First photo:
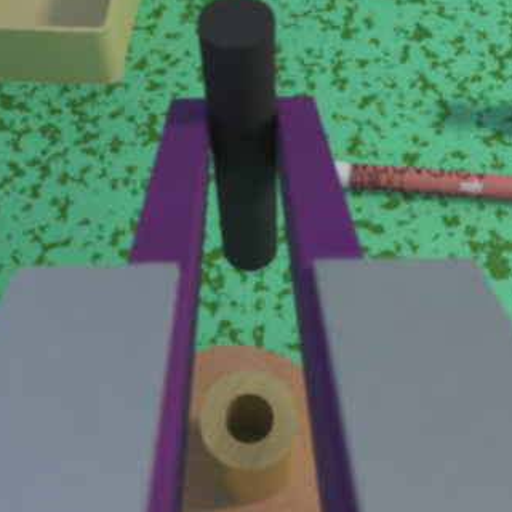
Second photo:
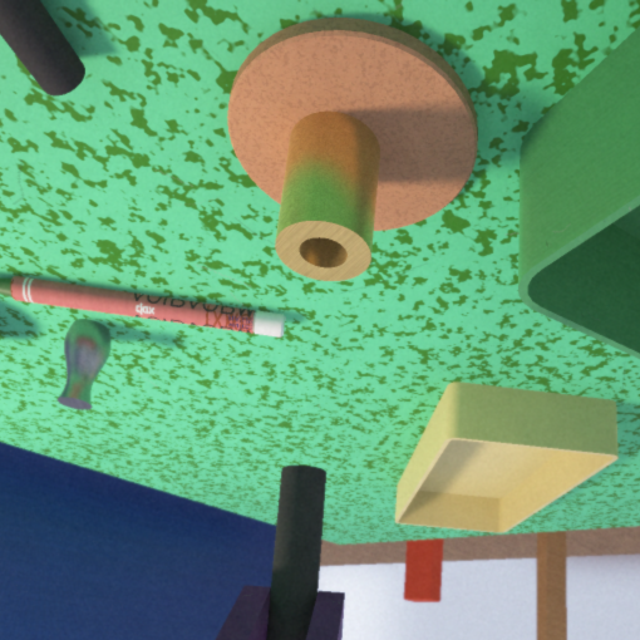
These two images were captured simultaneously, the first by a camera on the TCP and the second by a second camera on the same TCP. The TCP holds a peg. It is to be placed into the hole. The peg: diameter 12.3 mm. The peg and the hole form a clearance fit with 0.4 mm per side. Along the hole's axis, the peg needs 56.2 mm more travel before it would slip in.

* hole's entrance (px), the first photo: [249, 418]
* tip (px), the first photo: [250, 247]
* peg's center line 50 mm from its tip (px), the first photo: [240, 94]
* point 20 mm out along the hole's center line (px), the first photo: [248, 390]
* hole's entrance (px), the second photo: [323, 253]
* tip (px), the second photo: [304, 471]
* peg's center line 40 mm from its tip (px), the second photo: [292, 620]
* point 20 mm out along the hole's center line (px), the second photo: [315, 318]
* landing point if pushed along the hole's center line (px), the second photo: [324, 292]
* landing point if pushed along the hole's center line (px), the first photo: [251, 349]
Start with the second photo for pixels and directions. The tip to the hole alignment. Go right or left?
left
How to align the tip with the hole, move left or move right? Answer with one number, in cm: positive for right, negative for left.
-0.14
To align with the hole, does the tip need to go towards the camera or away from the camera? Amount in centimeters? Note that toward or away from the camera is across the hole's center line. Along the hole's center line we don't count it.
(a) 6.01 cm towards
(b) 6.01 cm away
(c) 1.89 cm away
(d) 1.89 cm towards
d
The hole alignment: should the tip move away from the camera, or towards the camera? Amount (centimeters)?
towards, 1.89 cm
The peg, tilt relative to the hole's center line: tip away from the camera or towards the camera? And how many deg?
towards, 1°
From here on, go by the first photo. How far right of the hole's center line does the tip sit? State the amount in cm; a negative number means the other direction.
0.08
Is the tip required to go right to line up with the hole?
no
